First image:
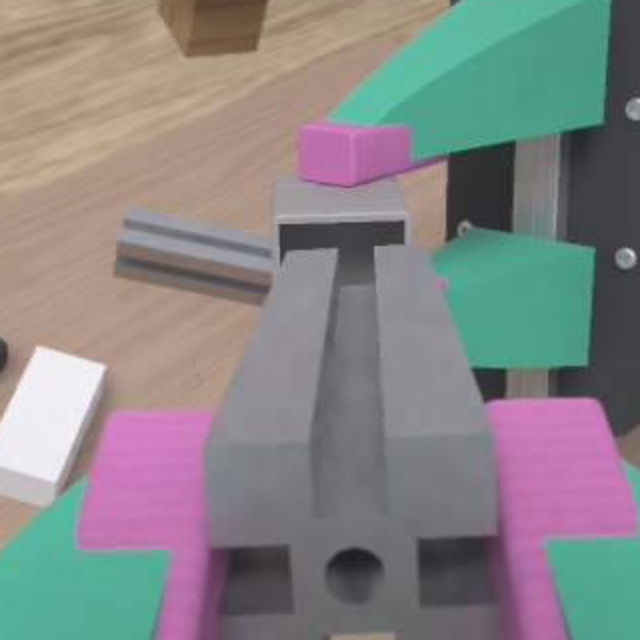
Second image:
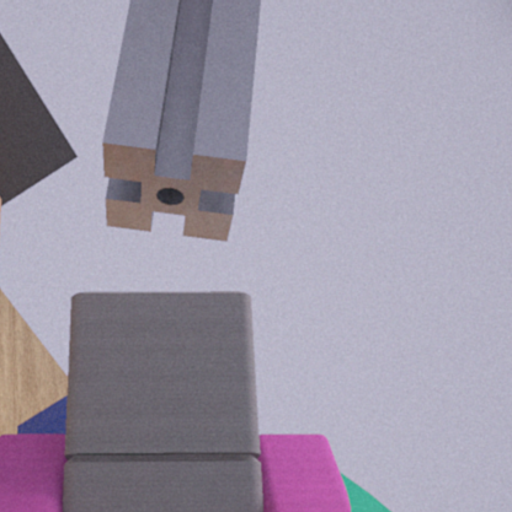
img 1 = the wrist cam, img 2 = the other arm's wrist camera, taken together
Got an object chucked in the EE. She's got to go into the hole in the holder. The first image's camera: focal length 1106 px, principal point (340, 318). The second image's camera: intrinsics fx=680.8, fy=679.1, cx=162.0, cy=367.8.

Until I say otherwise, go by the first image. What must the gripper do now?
Swing the object's rear end 3° right and 8° farther from the camera, pivoting on its tip. Turn it 2° clockwise, as seen from its rear end. Shift the object 1.7 mm left and 1.3 mm farther from the camera. Then push it straight in.
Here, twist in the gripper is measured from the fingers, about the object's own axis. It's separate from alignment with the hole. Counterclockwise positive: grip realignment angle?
-2°
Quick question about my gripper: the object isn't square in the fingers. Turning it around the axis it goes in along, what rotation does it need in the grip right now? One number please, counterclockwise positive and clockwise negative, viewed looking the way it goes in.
-2°
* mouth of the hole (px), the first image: (343, 282)
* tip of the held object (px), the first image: (359, 314)
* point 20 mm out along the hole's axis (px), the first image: (349, 323)
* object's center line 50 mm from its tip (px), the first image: (357, 415)
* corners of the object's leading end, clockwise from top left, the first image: (287, 250), (424, 243), (430, 376), (296, 383)
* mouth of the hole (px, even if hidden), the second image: (160, 325)
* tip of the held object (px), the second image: (170, 196)
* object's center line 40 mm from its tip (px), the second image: (196, 8)
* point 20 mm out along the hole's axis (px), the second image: (159, 204)
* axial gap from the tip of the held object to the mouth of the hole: 20.5 mm
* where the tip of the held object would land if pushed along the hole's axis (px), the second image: (172, 321)
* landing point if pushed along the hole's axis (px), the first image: (351, 273)
